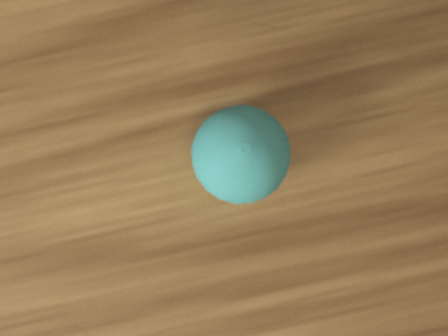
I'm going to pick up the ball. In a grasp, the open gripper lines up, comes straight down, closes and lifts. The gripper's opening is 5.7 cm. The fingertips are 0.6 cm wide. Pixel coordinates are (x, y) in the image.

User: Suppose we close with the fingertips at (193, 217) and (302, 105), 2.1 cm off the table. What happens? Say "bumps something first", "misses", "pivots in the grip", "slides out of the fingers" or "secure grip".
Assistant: secure grip
